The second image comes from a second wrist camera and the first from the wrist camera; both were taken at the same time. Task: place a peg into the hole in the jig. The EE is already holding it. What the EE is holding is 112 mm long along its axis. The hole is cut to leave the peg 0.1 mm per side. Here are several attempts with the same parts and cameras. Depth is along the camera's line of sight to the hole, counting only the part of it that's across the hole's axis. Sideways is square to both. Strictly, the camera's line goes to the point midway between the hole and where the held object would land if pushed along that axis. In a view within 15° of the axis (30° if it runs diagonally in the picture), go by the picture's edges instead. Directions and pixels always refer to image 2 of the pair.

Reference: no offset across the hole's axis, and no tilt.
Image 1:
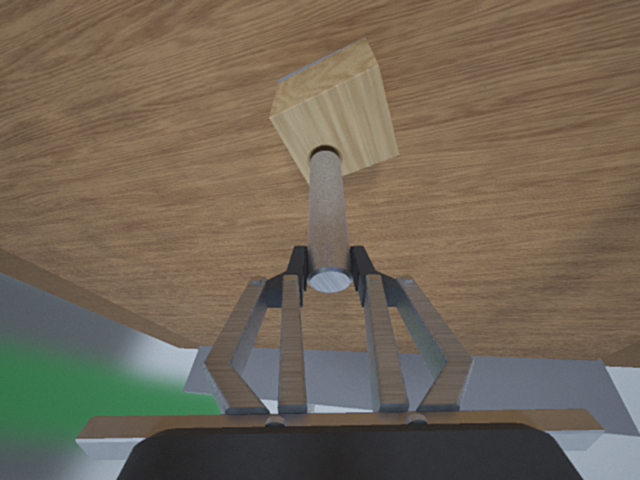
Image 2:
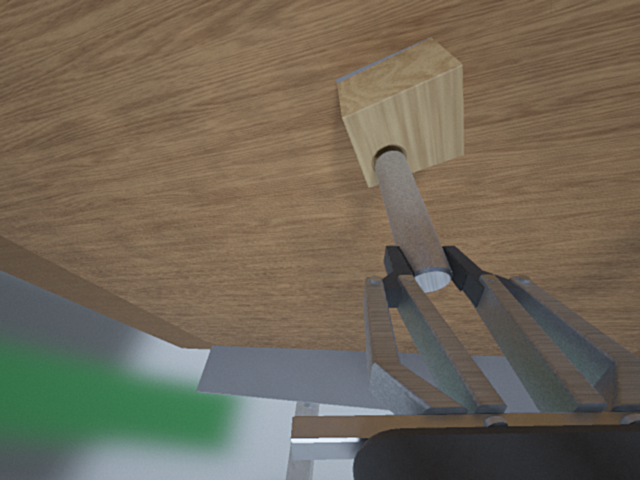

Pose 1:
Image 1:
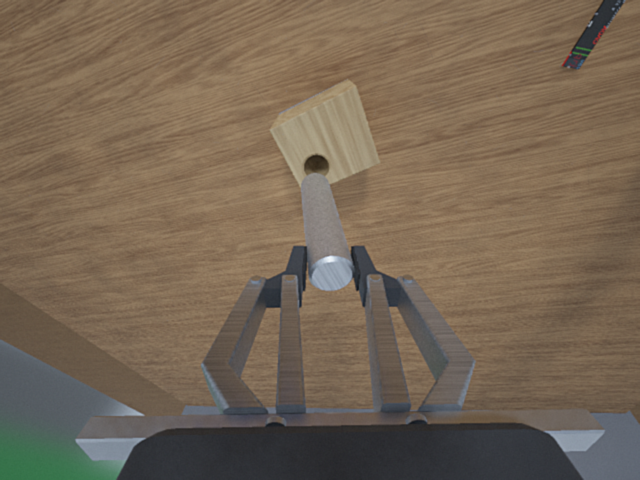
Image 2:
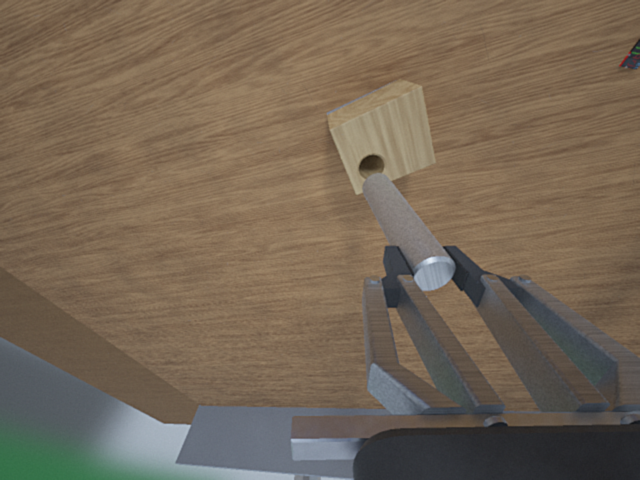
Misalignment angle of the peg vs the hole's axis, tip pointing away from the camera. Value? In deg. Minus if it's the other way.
-2.6
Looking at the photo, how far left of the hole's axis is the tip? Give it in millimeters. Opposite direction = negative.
3.4
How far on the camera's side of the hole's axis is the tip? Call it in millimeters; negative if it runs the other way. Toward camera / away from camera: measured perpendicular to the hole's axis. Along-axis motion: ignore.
-2.9
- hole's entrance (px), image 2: [371, 168]
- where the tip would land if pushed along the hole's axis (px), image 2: [369, 172]

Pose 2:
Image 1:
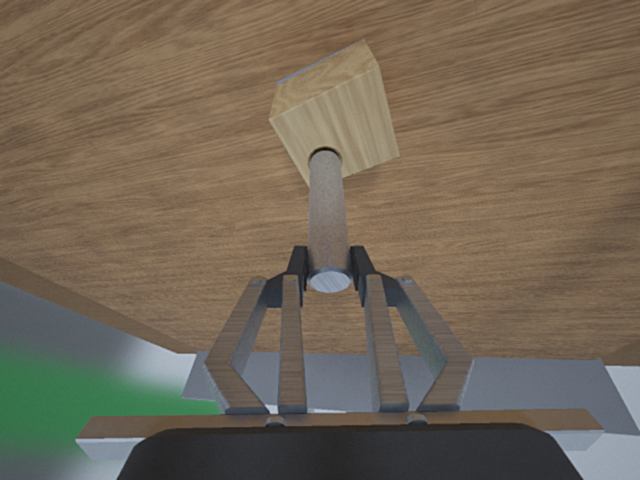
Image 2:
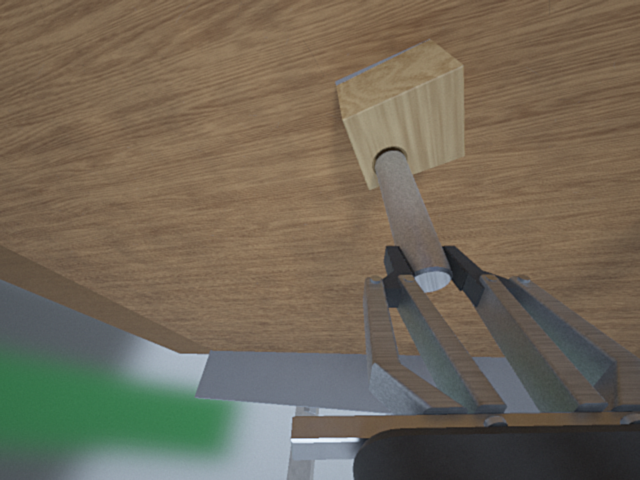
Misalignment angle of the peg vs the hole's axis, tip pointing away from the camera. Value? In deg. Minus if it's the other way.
-0.2
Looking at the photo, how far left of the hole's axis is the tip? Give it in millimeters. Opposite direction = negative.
0.0
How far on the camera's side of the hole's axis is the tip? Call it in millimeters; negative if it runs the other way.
0.0
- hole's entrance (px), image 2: [389, 162]
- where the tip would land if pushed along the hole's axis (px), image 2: [389, 162]

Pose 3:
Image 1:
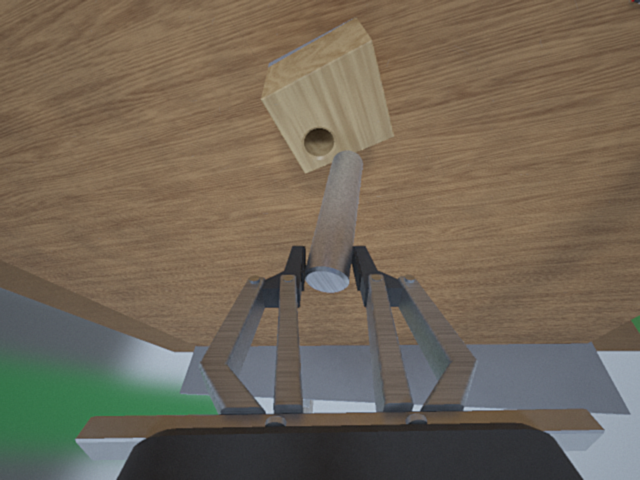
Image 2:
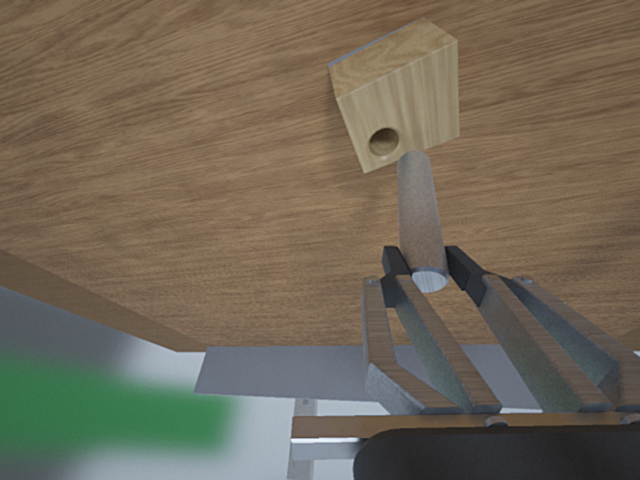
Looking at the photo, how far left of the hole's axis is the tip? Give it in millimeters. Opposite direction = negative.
-13.5
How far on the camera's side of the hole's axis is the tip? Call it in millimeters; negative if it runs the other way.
-19.8
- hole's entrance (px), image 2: [384, 144]
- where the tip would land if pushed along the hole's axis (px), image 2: [408, 153]

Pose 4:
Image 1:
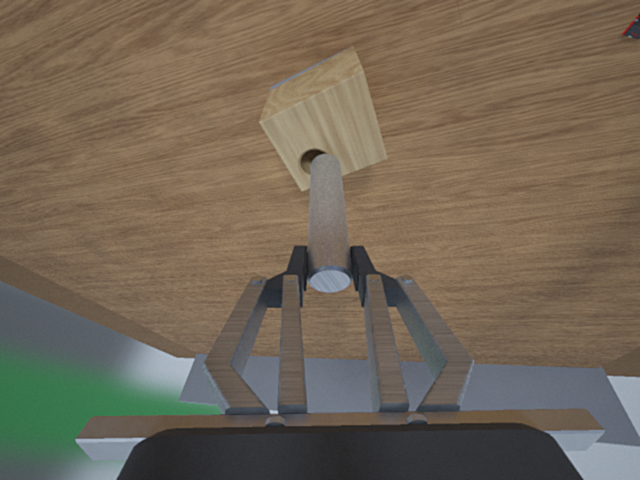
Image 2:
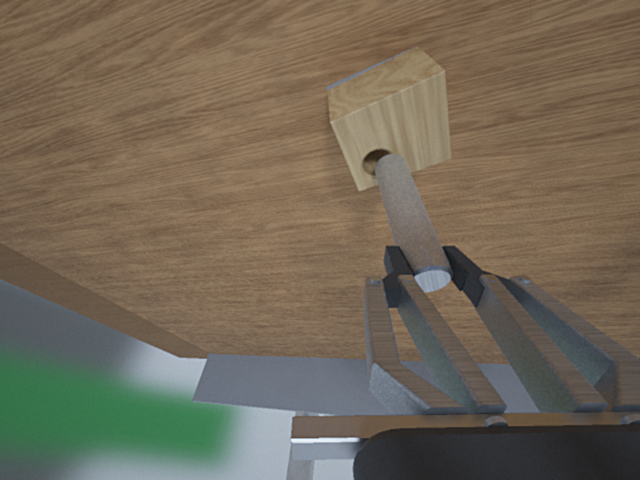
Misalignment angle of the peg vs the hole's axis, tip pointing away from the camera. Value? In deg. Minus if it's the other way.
0.1
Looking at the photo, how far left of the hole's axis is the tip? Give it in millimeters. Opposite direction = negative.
-8.4
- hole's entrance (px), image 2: [377, 164]
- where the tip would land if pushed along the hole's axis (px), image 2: [388, 163]
